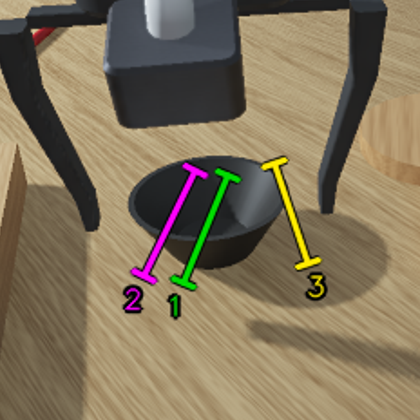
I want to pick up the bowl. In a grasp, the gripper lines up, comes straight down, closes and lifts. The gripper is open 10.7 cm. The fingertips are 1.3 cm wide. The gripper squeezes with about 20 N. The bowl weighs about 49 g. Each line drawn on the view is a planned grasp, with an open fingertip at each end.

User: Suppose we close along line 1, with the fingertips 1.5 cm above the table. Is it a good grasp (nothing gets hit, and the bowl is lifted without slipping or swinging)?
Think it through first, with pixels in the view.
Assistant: Open fingertips: (183, 282) and (227, 175)
Way in: clear.
The fingers overlap it by 1.8 cm from their tips.
Width at the pads: 8.5 cm
Once gripped, the pads press on it about 15° from head-on.
Weight: about 49 g
Center of mass: (211, 222), 0.2 cm horizontally from the middle of where it's gripped
The pads can hold that.
Answer: Yes.
